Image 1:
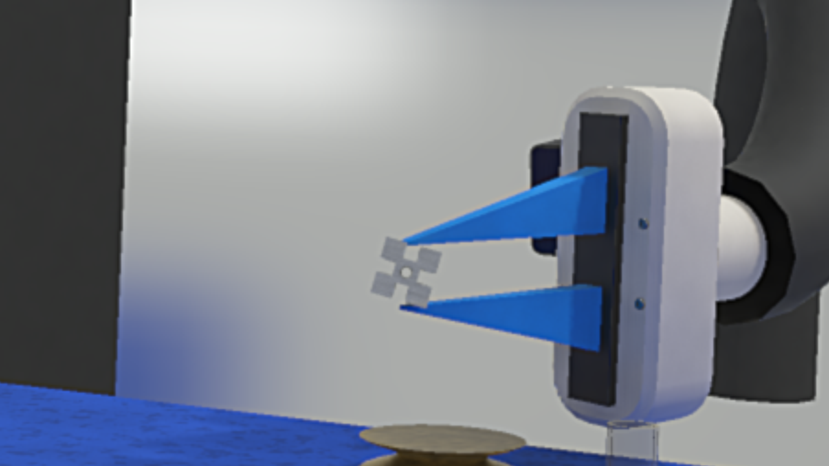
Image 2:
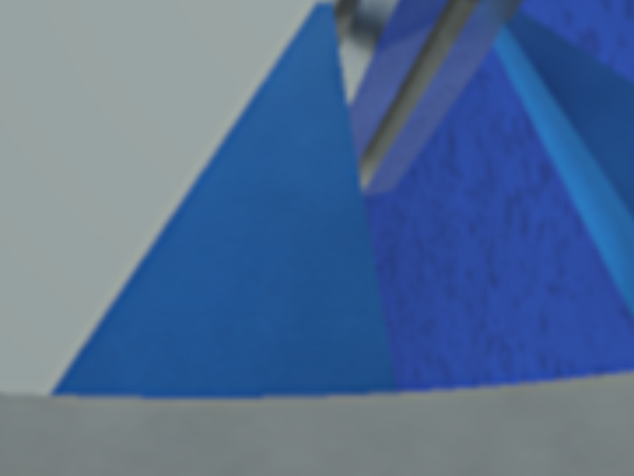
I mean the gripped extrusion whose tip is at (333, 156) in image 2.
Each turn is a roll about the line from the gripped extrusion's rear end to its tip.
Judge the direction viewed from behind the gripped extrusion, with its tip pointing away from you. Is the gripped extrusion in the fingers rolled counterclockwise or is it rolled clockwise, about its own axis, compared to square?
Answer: Counterclockwise

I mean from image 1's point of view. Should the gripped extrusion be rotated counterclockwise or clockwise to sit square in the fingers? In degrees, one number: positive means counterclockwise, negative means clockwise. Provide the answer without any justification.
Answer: +14

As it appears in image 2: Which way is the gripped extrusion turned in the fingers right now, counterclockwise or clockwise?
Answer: Counterclockwise

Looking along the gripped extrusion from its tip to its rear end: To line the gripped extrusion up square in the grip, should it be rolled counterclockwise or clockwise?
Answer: Counterclockwise

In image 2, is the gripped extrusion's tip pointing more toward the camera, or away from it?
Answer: Away
